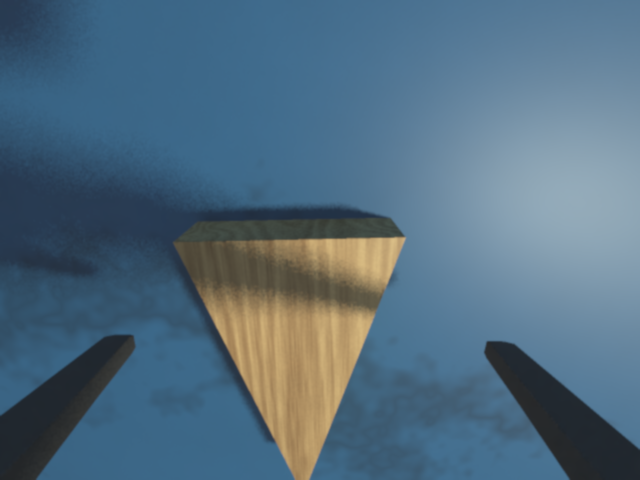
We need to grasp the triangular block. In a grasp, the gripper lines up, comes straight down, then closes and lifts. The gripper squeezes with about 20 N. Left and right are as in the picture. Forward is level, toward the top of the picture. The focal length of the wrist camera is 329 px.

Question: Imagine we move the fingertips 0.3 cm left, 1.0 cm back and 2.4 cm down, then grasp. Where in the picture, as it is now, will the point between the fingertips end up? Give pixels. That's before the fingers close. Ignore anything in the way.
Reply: (303, 325)

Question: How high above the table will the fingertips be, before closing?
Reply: 0.8 cm

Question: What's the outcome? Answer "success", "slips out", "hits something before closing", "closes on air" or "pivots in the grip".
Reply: success

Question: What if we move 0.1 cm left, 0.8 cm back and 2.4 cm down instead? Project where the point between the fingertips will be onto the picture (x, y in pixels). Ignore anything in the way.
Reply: (309, 320)
